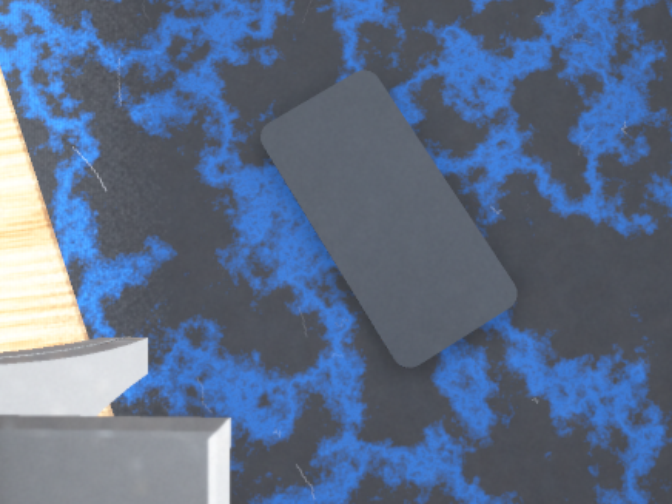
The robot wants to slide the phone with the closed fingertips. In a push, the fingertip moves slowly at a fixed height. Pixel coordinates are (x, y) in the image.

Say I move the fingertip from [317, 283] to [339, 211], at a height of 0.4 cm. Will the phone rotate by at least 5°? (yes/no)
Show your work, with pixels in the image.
In the image, it goes mostly up.
The center of mass is at [385, 214].
The push's line passes left of the center of mass.
Pushing up, left of the center of mass, turns it clockwise.
Answer: yes
